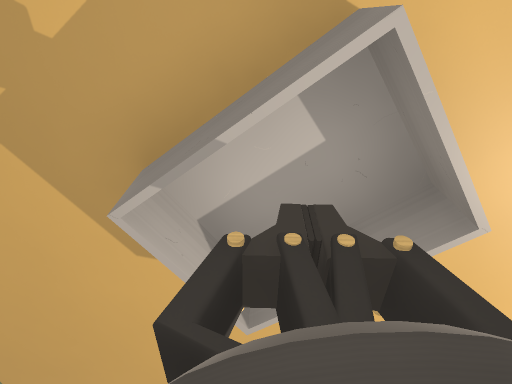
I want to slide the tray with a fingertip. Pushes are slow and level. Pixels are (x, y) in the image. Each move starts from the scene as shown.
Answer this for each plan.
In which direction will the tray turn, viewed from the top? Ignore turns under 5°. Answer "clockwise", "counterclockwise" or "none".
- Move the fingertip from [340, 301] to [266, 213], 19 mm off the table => clockwise
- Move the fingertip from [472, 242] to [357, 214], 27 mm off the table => counterclockwise
